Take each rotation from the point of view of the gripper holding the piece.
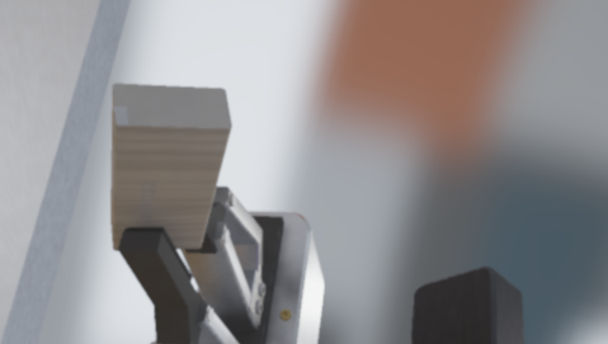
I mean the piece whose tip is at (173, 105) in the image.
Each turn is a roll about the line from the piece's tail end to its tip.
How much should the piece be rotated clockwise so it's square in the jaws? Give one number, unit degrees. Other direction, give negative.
-18
